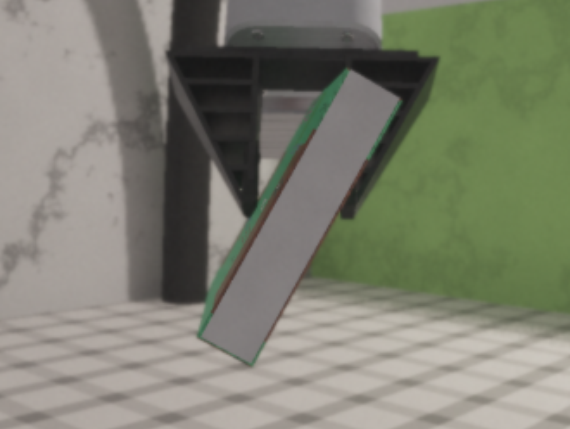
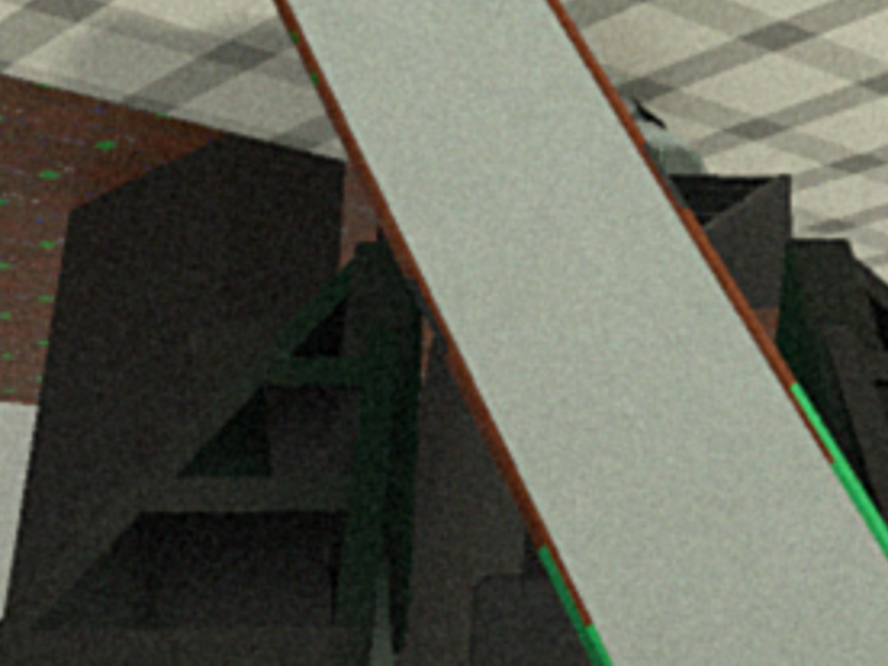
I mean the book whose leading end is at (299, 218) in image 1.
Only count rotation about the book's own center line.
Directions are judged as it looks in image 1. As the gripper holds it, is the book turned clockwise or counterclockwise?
Clockwise
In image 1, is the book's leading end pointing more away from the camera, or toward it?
Toward
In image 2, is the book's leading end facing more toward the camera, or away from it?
Away
